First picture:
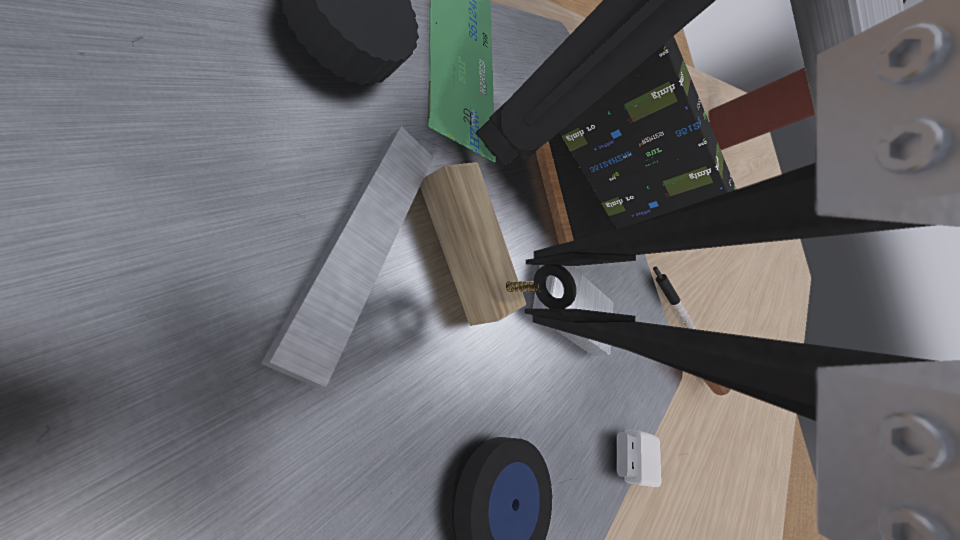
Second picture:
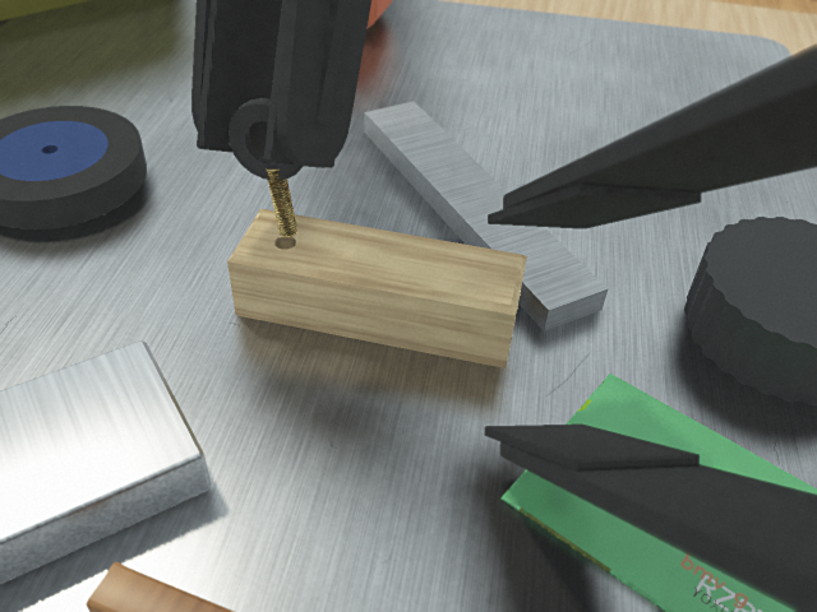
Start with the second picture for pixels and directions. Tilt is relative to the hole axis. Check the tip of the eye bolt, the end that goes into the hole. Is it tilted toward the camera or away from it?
Toward the camera
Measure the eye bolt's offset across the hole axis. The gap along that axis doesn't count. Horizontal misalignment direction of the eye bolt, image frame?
right
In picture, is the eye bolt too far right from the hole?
Yes
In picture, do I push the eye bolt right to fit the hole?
No
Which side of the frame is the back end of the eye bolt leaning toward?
Left
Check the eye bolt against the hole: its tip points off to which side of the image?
Right
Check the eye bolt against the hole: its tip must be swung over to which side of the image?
Left
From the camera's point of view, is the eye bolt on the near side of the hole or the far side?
The far side.
